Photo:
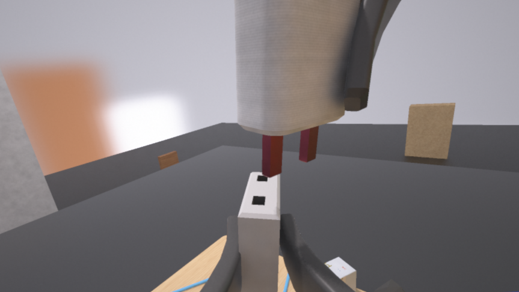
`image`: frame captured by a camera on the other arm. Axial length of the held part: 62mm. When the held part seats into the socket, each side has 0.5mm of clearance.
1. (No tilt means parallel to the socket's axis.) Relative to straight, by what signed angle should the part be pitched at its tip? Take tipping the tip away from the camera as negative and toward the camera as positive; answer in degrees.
+2°

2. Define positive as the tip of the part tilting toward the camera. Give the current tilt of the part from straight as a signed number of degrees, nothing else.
-2

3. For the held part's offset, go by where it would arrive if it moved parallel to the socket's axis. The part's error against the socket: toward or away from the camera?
Toward

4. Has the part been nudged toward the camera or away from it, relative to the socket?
Toward it

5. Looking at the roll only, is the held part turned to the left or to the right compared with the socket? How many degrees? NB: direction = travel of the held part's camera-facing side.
41° left

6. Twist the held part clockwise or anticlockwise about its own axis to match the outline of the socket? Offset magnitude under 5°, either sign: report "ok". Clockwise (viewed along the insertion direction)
Anticlockwise

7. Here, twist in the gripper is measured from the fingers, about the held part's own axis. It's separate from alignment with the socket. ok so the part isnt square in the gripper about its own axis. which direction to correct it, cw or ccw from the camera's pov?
ccw

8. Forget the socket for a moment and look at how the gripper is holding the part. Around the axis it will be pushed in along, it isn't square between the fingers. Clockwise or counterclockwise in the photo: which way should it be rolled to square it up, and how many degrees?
counterclockwise, 23 degrees

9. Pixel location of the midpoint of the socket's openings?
(260, 188)

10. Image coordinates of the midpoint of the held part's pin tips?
(290, 167)

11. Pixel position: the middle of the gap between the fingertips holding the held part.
(300, 104)

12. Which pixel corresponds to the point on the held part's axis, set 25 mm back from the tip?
(294, 102)

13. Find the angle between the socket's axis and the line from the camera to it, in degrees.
64

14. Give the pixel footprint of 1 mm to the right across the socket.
2.3

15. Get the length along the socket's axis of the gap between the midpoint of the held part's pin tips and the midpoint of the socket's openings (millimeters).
12

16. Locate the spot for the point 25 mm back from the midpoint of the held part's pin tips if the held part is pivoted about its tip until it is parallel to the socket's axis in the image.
(293, 102)

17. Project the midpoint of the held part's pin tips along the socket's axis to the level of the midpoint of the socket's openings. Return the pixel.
(289, 193)
